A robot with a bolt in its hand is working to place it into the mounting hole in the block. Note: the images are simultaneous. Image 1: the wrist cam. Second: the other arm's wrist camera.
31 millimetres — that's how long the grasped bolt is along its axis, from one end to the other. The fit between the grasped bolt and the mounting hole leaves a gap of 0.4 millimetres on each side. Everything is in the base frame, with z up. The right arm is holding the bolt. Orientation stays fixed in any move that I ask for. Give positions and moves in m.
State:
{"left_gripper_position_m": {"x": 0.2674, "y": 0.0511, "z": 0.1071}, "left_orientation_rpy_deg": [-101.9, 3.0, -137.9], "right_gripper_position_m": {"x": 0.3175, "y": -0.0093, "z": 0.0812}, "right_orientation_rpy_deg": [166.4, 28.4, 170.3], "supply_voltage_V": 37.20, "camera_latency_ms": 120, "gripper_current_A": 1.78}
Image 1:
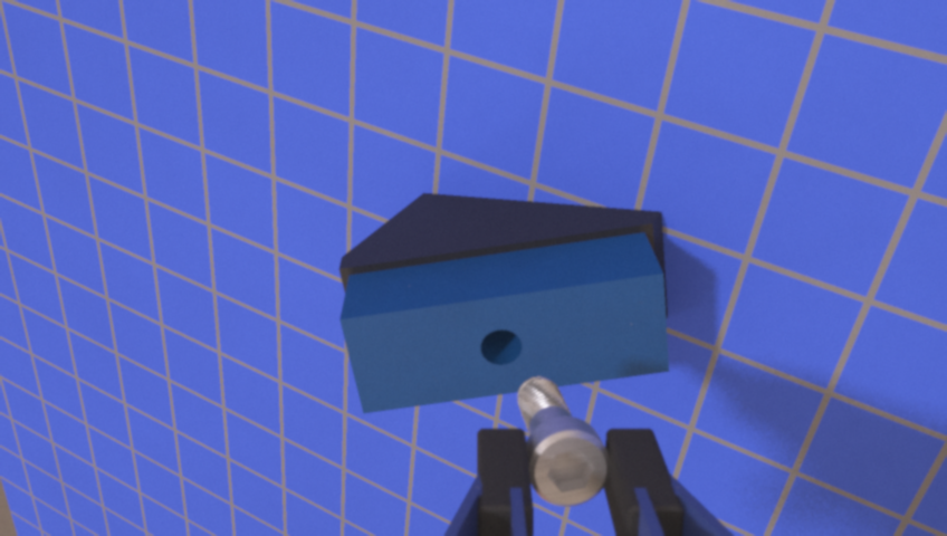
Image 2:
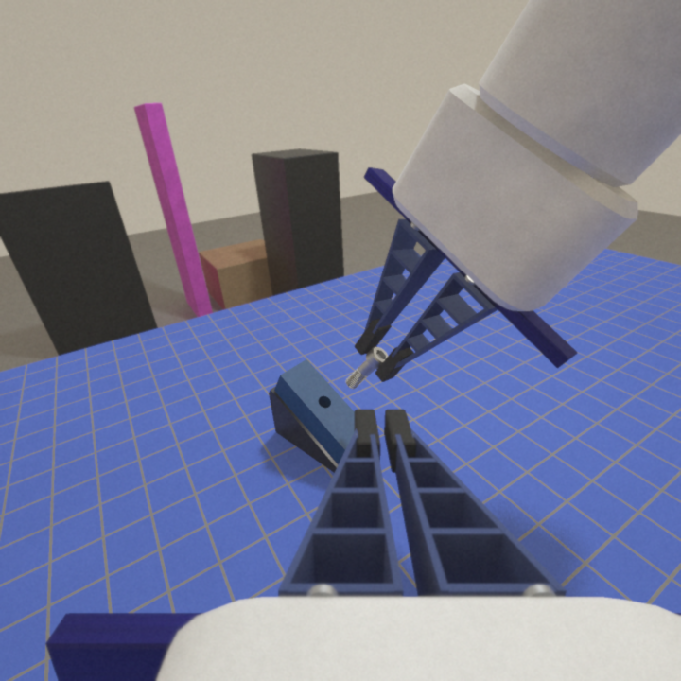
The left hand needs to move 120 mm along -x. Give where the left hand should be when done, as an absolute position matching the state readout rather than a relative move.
{"x": 0.1474, "y": 0.0511, "z": 0.1071}
